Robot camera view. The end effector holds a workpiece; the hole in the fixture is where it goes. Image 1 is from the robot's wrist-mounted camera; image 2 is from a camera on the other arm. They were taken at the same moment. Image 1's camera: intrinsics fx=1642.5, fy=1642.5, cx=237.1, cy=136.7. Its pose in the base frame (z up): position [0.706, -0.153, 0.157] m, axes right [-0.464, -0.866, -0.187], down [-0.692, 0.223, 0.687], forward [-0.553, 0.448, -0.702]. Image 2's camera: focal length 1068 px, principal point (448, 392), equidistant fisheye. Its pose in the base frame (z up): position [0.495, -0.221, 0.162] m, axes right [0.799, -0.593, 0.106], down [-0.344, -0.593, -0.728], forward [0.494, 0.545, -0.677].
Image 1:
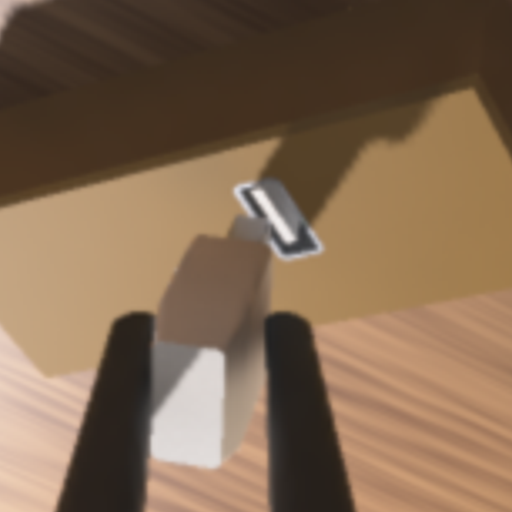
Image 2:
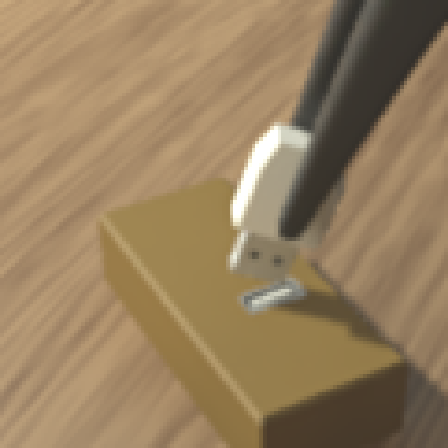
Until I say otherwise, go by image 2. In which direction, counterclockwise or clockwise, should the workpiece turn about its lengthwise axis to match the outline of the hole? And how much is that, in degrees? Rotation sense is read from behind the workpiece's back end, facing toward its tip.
Counterclockwise, 26 degrees
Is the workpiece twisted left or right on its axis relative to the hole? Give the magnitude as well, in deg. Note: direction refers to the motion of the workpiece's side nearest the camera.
Left, 26 degrees
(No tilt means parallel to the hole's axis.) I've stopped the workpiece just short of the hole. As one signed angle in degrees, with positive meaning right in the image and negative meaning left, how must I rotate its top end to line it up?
-19°
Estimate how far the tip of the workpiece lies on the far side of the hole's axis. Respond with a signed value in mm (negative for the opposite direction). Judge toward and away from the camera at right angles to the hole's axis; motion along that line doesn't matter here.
2.7
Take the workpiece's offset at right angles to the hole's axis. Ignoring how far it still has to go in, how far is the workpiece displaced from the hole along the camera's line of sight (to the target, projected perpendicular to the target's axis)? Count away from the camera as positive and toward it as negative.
+2.7 mm
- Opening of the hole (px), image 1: (279, 219)
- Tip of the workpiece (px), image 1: (251, 258)
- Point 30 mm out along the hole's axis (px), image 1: (233, 414)
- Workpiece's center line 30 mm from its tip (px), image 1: (194, 389)
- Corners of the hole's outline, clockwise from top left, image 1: (237, 189), (274, 180), (320, 249), (283, 256)
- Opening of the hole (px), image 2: (272, 295)
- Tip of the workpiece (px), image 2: (257, 273)
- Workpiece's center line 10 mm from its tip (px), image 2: (272, 235)
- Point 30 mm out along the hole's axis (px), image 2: (273, 176)
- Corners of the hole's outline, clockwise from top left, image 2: (240, 298), (292, 280), (304, 293), (252, 311)
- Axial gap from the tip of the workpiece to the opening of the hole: 4.1 mm
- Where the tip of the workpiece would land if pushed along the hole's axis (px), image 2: (257, 288)
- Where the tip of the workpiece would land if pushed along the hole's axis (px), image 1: (257, 234)
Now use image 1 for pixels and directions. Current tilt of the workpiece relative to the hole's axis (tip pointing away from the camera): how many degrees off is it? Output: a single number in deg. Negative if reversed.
19
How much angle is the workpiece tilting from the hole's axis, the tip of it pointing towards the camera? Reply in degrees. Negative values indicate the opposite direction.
-19
